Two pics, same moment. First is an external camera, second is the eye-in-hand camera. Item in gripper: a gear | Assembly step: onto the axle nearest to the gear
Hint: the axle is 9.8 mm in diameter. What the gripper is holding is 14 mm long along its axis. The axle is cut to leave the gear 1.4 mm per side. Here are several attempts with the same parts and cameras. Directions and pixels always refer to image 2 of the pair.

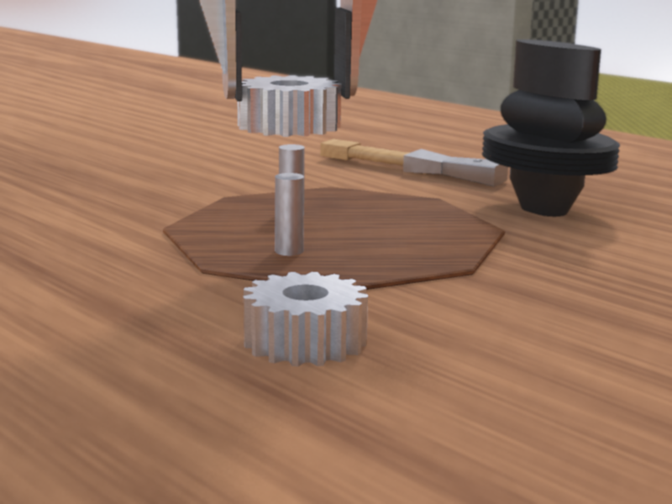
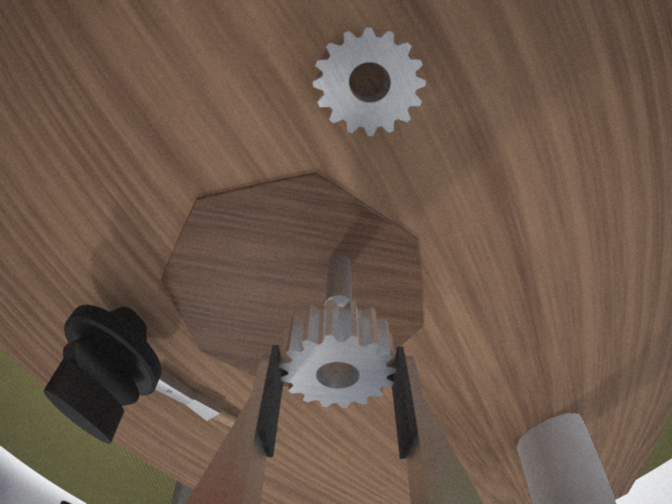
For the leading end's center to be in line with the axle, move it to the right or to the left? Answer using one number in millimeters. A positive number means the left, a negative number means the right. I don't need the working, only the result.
0.0
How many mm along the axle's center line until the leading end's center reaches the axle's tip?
17.1 mm

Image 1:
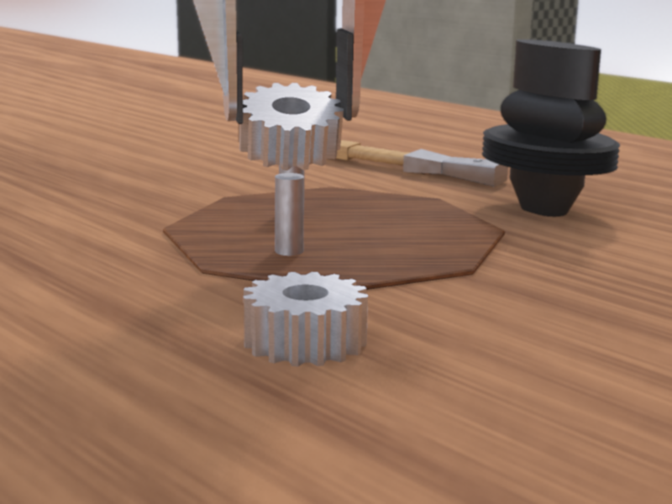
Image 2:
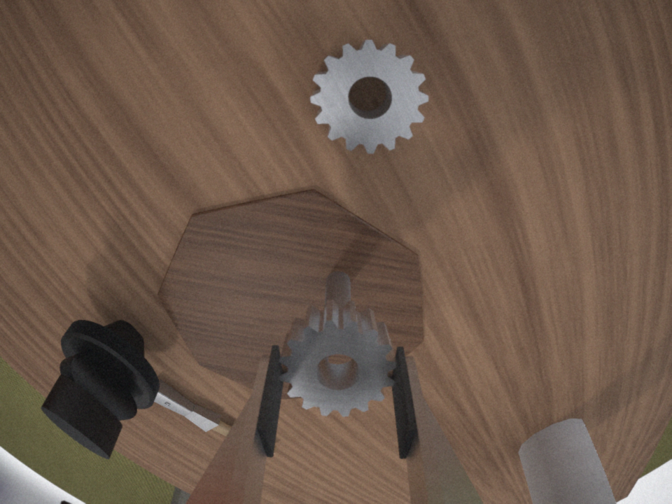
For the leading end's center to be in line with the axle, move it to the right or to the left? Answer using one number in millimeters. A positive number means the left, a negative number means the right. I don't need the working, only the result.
0.2
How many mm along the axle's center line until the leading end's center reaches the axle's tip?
11.2 mm
